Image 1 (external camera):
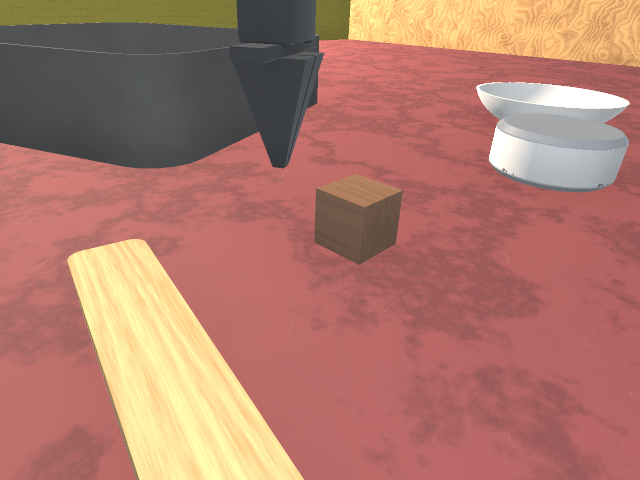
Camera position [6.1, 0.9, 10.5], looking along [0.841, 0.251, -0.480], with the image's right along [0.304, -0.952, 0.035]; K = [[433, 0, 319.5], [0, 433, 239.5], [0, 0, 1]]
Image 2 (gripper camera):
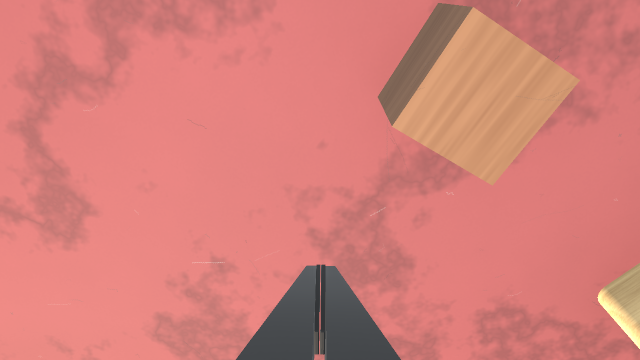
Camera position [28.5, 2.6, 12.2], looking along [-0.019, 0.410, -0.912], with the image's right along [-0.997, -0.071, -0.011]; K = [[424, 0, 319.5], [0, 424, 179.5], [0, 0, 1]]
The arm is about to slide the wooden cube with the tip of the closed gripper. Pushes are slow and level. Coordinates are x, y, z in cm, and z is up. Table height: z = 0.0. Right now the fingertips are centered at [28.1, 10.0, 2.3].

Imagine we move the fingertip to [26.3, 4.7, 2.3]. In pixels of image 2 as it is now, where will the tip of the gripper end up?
[411, 93]

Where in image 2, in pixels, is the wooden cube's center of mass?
[464, 89]

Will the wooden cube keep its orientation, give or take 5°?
No
